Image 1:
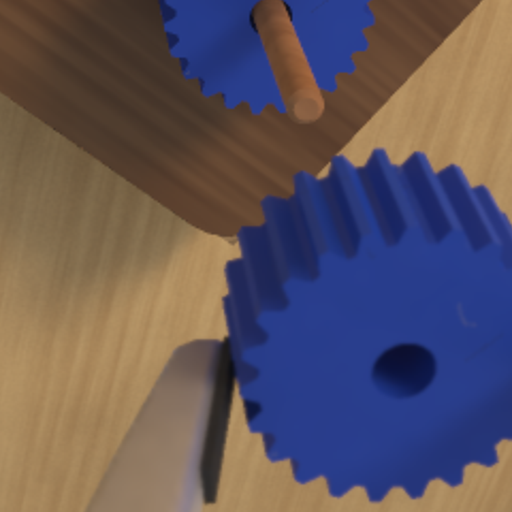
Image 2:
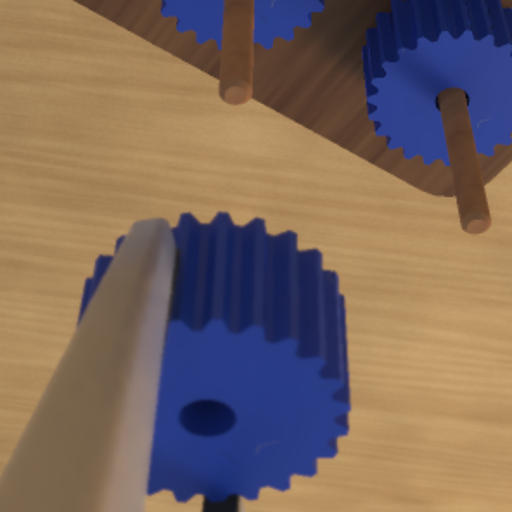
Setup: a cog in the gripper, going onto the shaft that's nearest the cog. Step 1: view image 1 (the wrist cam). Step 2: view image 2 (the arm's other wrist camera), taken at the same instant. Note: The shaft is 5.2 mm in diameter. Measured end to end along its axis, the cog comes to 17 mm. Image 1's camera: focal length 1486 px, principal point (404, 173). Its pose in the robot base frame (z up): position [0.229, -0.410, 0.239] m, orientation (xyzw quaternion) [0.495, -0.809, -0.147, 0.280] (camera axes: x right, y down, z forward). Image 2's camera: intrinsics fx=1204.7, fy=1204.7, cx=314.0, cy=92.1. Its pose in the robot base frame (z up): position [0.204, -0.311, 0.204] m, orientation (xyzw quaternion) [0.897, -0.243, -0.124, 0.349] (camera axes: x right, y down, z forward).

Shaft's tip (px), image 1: (306, 109)
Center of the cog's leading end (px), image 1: (372, 283)
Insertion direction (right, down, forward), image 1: [-0.21, -0.44, 0.87]
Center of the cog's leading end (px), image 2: (214, 308)
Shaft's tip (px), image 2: (235, 95)
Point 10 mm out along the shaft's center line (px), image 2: (233, 136)
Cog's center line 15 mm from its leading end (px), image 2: (208, 405)
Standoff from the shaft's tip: 4.3 cm
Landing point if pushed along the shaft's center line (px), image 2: (225, 99)
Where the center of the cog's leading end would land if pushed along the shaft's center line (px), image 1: (309, 120)
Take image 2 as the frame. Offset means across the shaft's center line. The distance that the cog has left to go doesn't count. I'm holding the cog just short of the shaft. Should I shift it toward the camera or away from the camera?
I should shift it toward the camera.
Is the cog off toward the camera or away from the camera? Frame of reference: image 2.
away from the camera
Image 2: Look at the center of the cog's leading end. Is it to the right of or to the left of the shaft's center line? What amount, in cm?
Left, 0.2 cm
